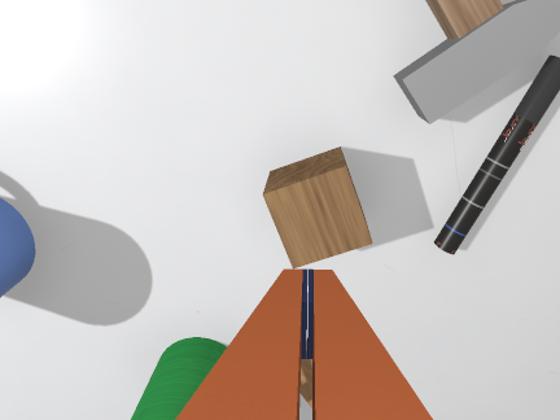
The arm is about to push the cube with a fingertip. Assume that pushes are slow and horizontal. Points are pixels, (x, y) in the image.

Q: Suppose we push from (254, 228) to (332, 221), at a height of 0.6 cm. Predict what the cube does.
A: It slides, and turns counterclockwise by about 50° (seen from above).
